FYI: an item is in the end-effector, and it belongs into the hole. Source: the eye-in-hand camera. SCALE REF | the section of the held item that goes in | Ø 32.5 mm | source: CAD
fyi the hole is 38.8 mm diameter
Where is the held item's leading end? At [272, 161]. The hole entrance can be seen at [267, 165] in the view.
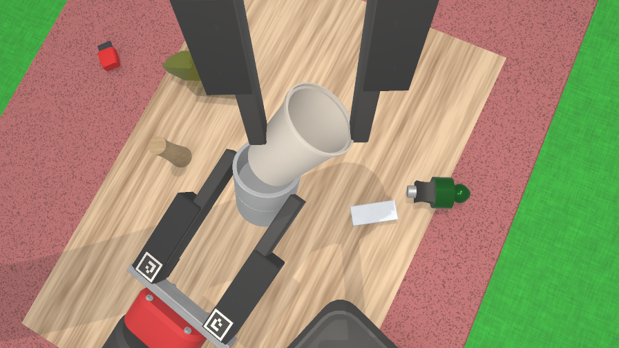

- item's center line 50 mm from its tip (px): [319, 120]
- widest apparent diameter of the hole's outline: 61 px
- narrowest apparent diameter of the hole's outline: 53 px
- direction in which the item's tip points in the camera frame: [-0.56, 0.40, 0.73]
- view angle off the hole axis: 29 deg
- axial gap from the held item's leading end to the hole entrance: 10.2 mm
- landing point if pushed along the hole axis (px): [271, 169]
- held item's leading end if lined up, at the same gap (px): [268, 157]
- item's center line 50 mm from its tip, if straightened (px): [276, 111]
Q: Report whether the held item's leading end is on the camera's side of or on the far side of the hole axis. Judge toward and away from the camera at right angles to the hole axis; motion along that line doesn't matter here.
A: camera's side
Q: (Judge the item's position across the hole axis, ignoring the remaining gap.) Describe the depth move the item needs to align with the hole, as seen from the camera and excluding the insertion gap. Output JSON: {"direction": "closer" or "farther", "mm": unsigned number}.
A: {"direction": "farther", "mm": 2.4}
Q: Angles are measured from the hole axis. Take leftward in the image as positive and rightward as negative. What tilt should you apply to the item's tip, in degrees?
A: -26°
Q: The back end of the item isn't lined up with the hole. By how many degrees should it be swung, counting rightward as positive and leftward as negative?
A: -26°
